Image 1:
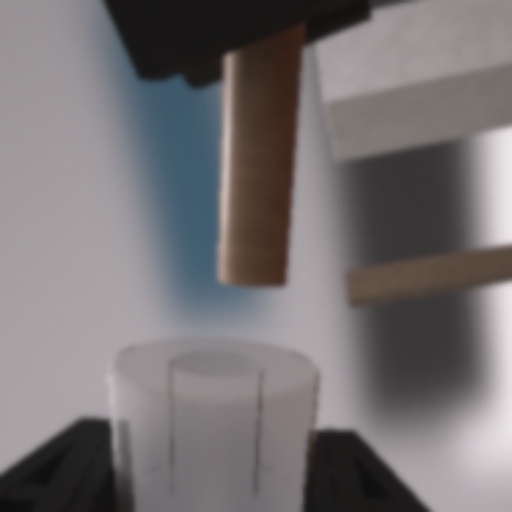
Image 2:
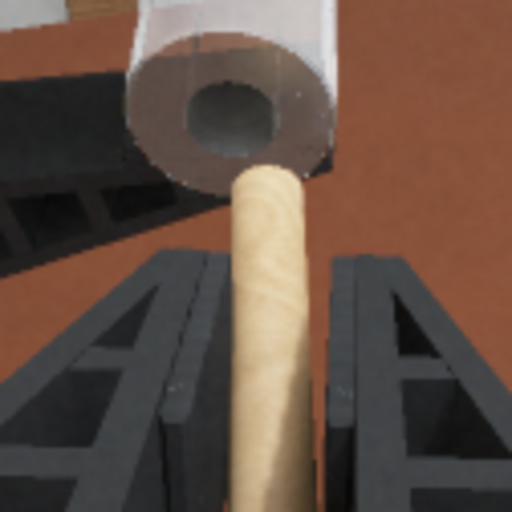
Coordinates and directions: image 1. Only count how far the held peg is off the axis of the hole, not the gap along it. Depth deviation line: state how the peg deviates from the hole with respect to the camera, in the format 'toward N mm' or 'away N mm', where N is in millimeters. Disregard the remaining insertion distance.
away 2.7 mm
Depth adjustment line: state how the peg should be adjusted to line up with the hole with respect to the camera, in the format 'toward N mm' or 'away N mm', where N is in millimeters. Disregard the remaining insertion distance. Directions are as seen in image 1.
toward 2.7 mm
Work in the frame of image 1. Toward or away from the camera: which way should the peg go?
Toward the camera
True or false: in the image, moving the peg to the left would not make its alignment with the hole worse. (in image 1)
True
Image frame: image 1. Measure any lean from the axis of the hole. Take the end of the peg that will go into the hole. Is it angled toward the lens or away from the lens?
Toward the lens
